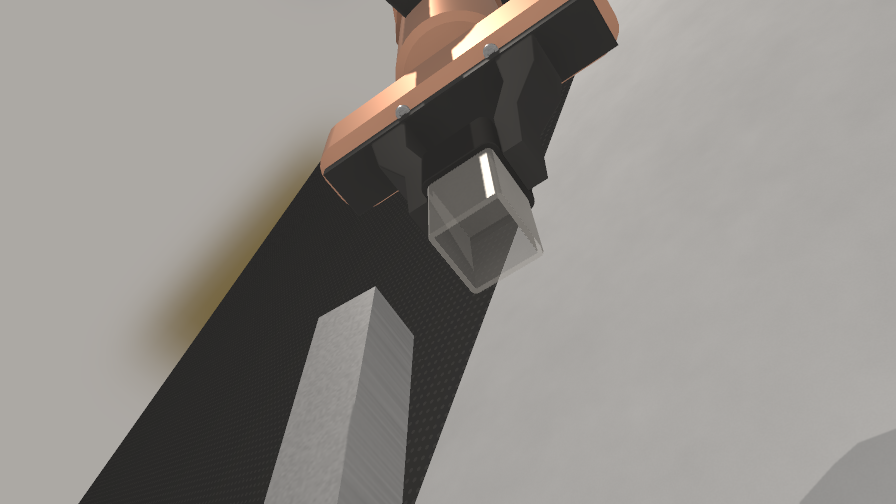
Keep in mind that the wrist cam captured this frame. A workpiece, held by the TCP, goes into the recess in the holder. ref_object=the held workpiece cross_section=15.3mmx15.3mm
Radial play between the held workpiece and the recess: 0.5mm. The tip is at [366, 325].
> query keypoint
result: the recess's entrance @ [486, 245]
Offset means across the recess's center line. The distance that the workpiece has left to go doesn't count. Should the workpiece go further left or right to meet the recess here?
right
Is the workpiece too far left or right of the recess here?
left
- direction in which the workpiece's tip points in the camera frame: [0.00, -0.46, 0.89]
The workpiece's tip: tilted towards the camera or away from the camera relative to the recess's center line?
away
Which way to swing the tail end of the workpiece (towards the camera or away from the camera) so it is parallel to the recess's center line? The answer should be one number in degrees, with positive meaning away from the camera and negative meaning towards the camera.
+3
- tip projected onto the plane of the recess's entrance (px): [367, 318]
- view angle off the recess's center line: 30 degrees
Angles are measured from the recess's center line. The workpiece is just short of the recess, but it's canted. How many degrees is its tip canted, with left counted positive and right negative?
-2°
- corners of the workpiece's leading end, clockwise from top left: [322, 316], [375, 287], [410, 333], [359, 360]
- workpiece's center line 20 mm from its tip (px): [356, 381]
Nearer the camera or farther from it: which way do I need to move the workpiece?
Nearer the camera.
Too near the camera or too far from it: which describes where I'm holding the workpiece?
Too far from it.
